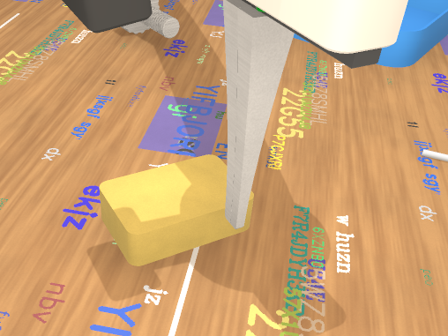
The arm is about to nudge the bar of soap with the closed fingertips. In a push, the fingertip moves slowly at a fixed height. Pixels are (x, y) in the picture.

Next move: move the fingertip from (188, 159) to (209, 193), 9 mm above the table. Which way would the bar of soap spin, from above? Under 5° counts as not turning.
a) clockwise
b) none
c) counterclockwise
a
